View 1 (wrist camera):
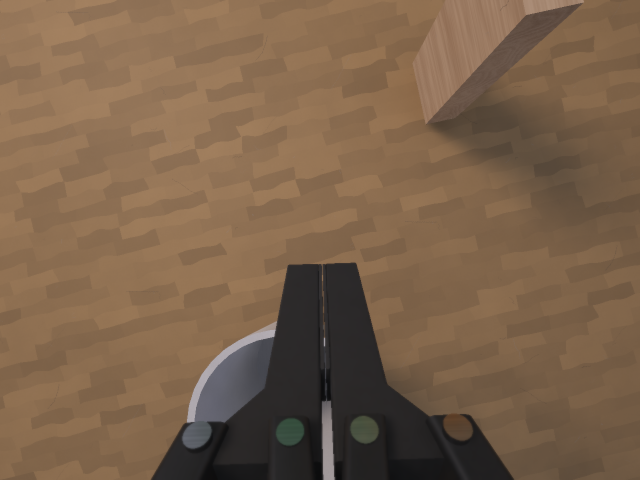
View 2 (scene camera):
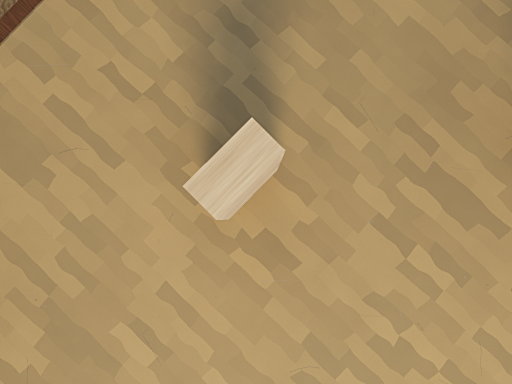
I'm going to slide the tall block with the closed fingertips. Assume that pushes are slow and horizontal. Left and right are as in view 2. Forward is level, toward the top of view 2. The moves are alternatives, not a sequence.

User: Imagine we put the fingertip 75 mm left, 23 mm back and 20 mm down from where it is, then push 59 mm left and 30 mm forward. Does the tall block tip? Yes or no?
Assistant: Yes

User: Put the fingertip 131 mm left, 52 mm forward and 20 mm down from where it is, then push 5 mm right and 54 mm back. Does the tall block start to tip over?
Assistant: Yes

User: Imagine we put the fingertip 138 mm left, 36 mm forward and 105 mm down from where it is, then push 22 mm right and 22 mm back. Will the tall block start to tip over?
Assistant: No

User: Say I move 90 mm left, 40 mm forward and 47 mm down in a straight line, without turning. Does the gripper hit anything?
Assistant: No.

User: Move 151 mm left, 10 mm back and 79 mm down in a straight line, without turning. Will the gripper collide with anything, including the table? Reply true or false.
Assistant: true

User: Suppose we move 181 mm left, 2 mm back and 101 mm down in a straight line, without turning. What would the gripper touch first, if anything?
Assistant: The tall block
